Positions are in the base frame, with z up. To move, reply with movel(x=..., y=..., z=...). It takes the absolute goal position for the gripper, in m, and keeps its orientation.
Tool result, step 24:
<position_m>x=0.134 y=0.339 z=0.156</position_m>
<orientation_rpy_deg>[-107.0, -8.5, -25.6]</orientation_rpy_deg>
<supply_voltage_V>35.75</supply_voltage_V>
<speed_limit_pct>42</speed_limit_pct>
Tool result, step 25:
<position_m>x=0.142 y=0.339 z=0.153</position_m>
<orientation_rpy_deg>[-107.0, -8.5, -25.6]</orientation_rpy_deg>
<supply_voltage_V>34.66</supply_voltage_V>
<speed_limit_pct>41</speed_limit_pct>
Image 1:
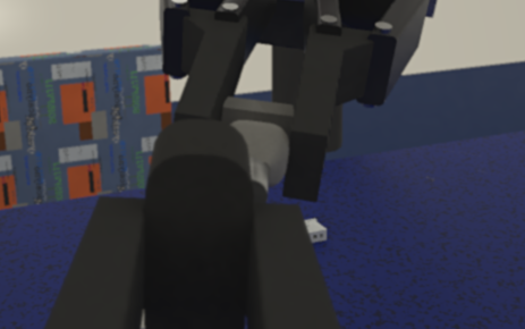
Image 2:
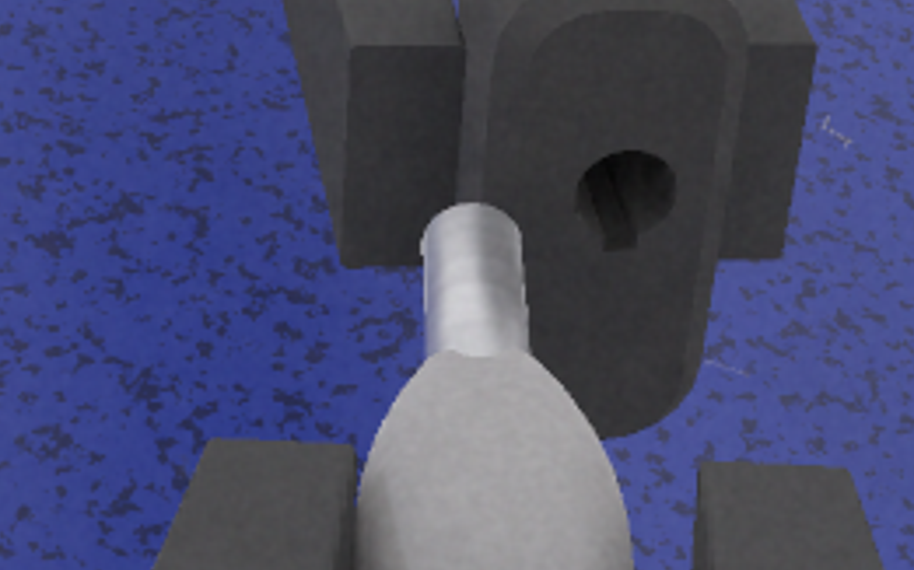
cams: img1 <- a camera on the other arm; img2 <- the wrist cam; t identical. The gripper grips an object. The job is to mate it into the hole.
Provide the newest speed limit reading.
41%

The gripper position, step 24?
x=0.134 y=0.339 z=0.156

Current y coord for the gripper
0.339
